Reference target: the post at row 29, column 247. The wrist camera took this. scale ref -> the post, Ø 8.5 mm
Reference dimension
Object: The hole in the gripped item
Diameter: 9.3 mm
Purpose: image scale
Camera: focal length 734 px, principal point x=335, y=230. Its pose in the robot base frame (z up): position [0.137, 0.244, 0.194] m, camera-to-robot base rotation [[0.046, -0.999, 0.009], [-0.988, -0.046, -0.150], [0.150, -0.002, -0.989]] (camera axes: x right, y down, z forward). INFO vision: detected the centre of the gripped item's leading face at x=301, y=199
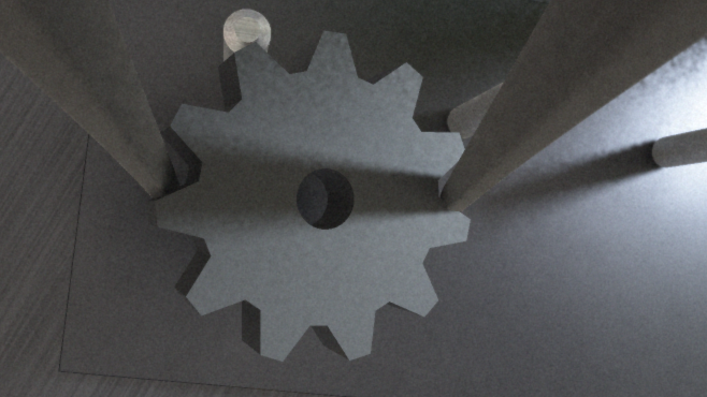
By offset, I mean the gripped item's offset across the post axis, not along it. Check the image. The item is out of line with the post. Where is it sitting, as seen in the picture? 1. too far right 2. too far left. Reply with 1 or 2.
1
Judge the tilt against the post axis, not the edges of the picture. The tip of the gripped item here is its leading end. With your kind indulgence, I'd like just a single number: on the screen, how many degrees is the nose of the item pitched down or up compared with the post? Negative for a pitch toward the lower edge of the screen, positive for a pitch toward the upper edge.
+2°
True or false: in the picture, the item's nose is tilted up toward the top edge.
True
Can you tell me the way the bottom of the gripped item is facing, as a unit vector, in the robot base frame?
[0.03, 0.20, -0.98]
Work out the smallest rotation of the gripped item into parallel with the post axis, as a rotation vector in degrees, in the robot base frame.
[-12, 2, 0]
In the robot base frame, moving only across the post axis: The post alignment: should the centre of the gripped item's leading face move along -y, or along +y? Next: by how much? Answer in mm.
+y, 10.1 mm
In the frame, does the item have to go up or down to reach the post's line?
It has to go up in the frame.
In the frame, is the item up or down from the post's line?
It's down from the line in the frame.
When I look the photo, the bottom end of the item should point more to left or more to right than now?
right
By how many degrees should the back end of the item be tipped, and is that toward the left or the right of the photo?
11°, toward the left.
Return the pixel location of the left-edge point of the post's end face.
x=234, y=29
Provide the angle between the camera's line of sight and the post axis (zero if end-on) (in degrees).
15 deg
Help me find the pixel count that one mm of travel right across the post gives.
5.7
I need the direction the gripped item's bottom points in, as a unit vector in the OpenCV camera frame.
[-0.34, -0.04, 0.94]
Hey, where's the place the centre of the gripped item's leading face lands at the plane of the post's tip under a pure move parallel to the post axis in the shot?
x=297, y=201
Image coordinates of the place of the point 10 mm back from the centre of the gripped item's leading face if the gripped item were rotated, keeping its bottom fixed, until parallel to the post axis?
x=308, y=196
